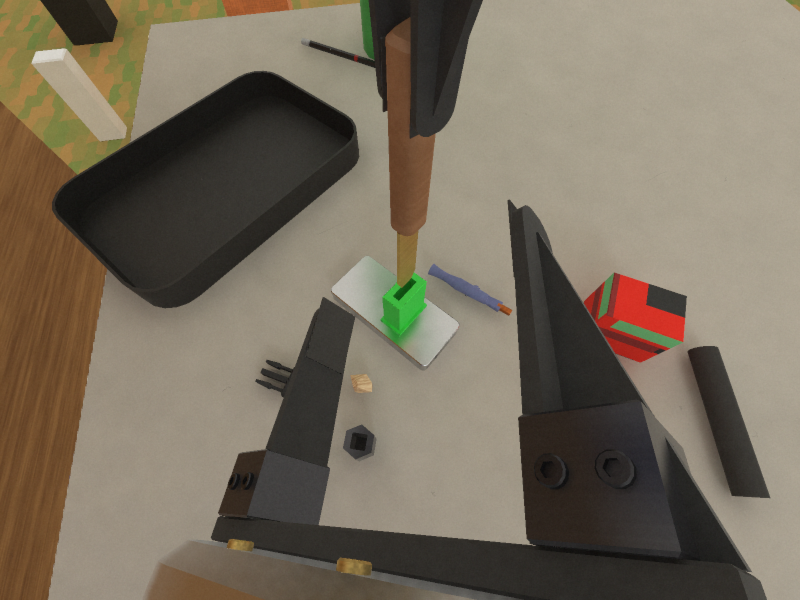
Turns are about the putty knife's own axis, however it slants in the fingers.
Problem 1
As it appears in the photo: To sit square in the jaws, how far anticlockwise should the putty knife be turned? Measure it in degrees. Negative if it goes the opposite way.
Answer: -15

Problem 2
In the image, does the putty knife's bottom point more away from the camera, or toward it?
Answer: away
